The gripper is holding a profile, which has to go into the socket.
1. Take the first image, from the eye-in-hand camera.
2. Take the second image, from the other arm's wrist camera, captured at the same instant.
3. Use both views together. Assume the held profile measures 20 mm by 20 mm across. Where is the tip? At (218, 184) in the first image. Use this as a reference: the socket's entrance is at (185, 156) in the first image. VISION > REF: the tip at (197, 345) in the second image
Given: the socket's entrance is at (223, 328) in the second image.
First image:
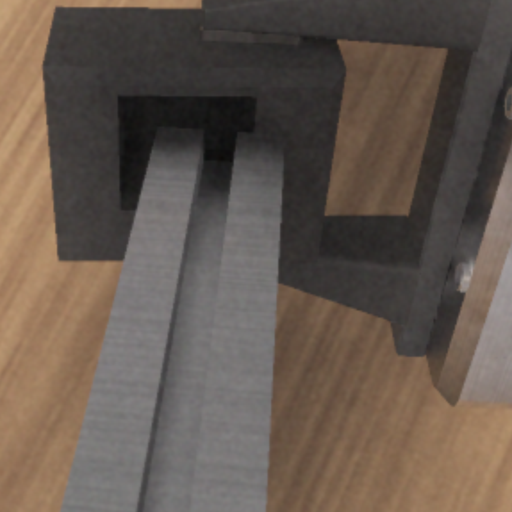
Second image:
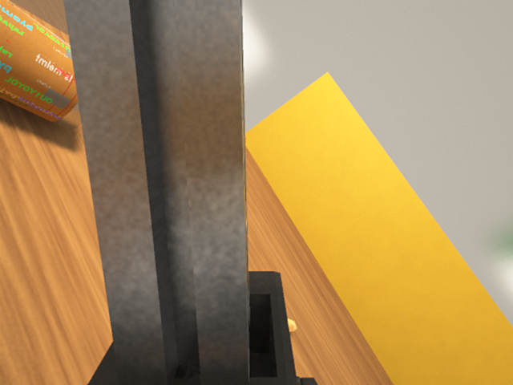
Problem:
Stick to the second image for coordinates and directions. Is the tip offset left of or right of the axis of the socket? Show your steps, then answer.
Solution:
Tip at (197, 345), socket at (223, 328)
Gap along the axis ≈ 1.5 mm
Pushed straight in, it lands at (198, 351)
Its miss has a component of 26.5 px left
Scale that way ≈ 5.0 px/mm
Offset = 26.5 / 5.0 = 5.3 mm
Answer: left

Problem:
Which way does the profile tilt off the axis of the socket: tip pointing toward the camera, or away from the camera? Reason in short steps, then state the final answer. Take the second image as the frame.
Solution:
If it were straight, the profile would be seen about 42° from end-on
It's seen about 49° from end-on
Its tail end leans 49 - 42 = 7° away from the camera, so its tip points toward the camera
Answer: toward

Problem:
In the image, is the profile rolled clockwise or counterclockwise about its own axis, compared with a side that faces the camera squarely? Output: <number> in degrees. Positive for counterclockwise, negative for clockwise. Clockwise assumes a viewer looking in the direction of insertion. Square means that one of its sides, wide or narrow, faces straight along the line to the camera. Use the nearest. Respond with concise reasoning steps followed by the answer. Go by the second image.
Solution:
Across its tip, its midline runs from (145, 347) to (249, 344)
Square to the camera, that would run from (142, 357) to (247, 335)
So it's rolled about 14° clockwise
Answer: -14

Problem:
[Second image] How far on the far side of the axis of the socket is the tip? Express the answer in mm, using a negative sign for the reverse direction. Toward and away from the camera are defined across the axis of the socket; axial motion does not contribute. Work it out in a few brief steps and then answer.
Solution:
The second image: tip at (197, 345), socket at (223, 328)
The first image: tip at (218, 184), socket at (185, 156)
Let g be the gap along the axis, d the offset away from the second image's camera, and s the offset to the right in the second image
s ≈ -5.3 mm
In the second image it looks -2.4 mm out along the axis: 0.7 g + 0.71 d + 0.04 s = -2.4
In the first image it looks 5.3 mm across the axis (right is positive): -0.99 d - 0.15 s = 5.3
Solving: g = 1.5 mm, d = -4.6 mm
Answer: -4.6

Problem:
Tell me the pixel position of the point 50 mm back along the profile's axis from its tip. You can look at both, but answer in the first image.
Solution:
(186, 409)

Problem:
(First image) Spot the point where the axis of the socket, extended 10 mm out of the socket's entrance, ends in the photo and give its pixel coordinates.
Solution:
(186, 190)

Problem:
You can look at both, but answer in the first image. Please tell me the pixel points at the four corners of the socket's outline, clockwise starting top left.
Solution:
(117, 95), (257, 96), (247, 211), (120, 210)

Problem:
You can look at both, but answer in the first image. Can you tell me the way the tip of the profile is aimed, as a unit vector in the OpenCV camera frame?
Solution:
[0.13, -0.65, 0.75]

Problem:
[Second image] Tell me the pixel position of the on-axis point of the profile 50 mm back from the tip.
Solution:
(178, 67)

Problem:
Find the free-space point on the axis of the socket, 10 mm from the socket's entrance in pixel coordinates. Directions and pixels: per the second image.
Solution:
(221, 290)

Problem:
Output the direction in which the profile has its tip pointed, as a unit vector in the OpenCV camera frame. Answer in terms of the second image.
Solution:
[0.02, 0.98, 0.21]

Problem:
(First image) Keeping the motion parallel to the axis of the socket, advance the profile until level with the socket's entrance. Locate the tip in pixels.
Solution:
(218, 178)

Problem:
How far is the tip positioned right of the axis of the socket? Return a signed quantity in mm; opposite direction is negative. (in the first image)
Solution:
5.1

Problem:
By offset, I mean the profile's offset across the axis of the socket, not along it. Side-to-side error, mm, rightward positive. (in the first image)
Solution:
5.1 mm
